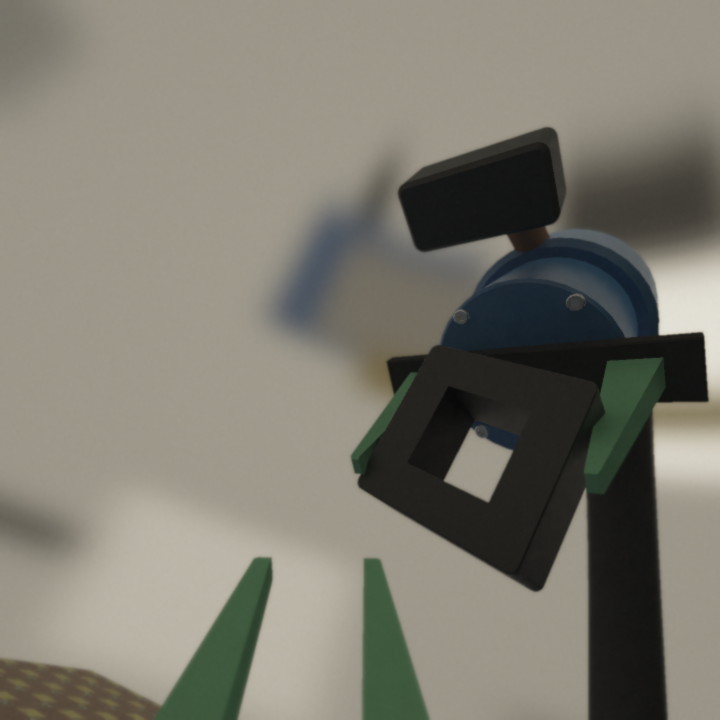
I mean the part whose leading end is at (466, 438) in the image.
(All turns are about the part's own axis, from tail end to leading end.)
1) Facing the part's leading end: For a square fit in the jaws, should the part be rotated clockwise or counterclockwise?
counterclockwise
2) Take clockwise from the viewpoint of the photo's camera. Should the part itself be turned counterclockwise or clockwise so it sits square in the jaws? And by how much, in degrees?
counterclockwise, 20 degrees
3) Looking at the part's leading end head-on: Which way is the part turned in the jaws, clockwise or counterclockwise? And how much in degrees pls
clockwise, 20 degrees
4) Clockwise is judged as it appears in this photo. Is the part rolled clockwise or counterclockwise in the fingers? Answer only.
clockwise
